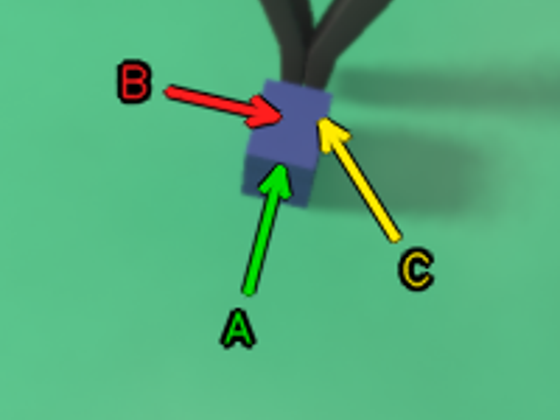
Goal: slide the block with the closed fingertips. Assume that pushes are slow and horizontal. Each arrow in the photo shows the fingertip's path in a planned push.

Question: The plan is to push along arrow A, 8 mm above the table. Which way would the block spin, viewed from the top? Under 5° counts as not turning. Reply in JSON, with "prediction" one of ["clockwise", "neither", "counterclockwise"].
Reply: {"prediction": "neither"}

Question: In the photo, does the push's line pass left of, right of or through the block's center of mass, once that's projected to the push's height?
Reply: Through it

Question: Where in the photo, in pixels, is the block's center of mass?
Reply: [286, 144]

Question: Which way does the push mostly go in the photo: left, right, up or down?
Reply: up

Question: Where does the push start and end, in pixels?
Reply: From [248, 291] to [280, 170]
